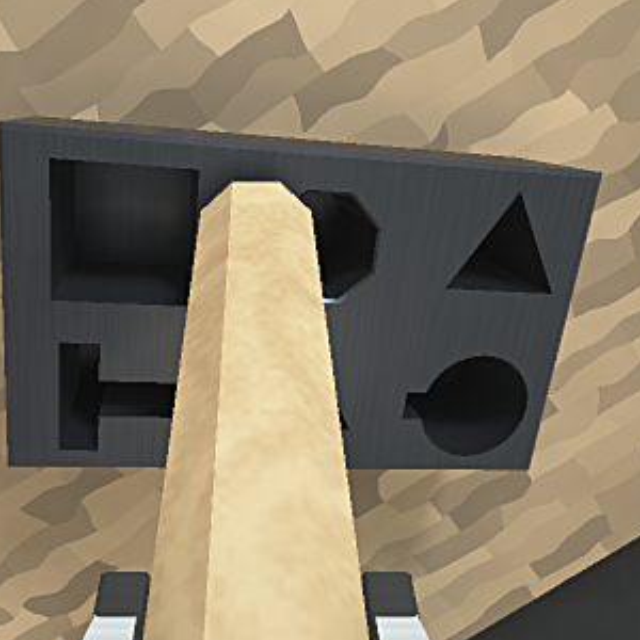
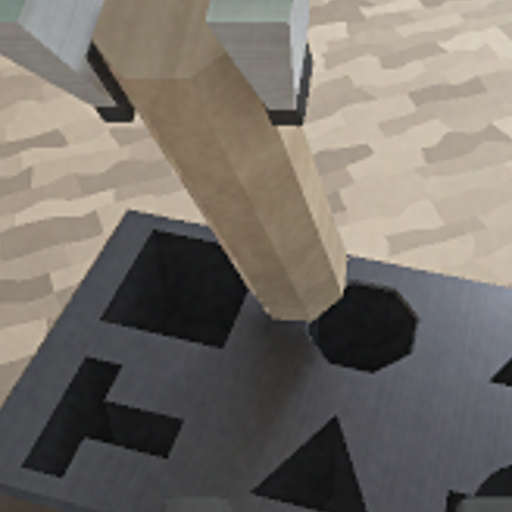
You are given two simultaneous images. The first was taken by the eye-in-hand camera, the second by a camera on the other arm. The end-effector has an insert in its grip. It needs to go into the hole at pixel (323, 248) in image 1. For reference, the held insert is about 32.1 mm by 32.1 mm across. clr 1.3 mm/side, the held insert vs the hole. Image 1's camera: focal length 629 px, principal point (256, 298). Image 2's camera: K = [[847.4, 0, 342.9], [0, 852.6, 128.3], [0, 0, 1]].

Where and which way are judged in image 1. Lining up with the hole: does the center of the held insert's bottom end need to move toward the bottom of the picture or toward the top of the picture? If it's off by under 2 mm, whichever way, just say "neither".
Down
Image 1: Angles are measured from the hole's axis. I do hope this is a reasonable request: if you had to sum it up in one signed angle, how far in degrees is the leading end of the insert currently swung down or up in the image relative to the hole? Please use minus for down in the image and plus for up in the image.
+20°
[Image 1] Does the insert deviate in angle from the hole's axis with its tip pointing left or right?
Right
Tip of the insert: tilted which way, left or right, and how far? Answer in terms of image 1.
7° to the right
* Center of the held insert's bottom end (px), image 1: (255, 230)
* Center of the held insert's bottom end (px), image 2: (298, 274)
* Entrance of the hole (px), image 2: (362, 324)
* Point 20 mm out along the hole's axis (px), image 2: (365, 284)
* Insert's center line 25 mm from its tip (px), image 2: (284, 243)
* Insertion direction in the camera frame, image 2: [-0.03, 0.78, 0.63]
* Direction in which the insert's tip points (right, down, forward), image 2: [0.14, 0.53, 0.84]
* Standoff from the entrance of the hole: 10.6 mm
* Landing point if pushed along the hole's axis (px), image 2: (298, 294)
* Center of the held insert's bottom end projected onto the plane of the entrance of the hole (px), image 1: (251, 224)
